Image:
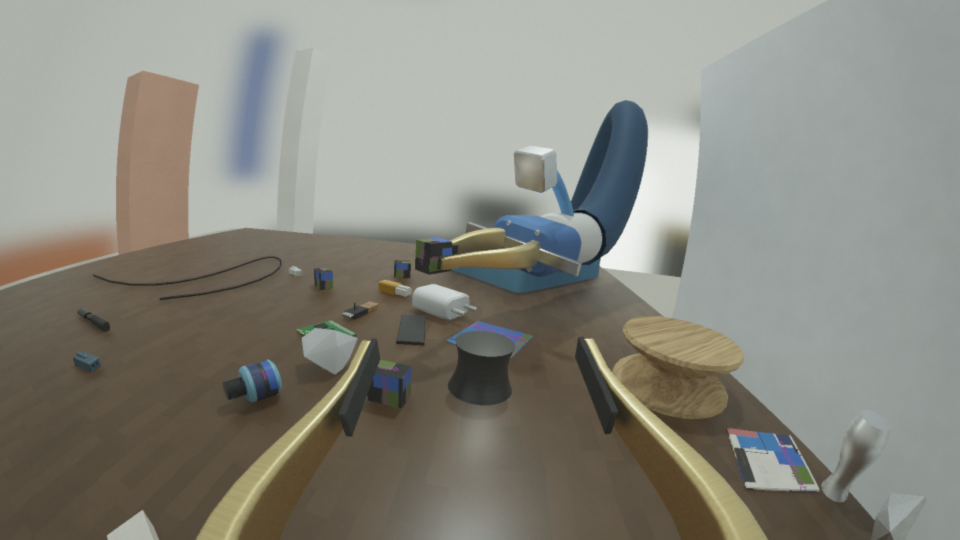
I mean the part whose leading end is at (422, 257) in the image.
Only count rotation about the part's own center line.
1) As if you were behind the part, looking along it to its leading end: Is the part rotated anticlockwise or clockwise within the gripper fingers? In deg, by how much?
5.9° clockwise
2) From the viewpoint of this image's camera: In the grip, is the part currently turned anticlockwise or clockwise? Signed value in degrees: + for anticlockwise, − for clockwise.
+5.9
